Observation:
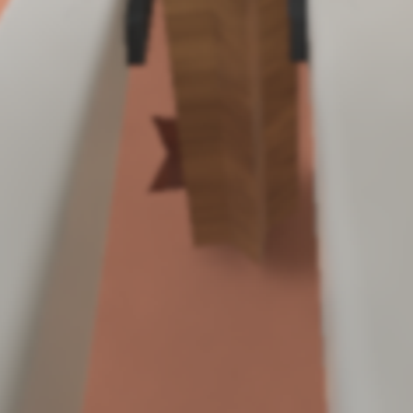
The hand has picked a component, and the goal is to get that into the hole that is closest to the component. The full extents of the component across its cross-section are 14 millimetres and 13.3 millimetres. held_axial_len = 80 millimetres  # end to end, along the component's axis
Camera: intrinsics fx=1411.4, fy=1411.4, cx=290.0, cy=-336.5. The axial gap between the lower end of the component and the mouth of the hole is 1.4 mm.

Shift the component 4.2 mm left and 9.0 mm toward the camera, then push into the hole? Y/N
No. That move goes the wrong way. Shift the component 4.2 mm left and 9.0 mm away from the camera. Then push it straight in.
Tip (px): (240, 212)
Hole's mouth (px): (204, 153)
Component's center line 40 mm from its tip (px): (229, 48)
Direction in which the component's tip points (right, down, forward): [0.01, 0.71, 0.70]
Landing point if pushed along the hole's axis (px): (241, 216)
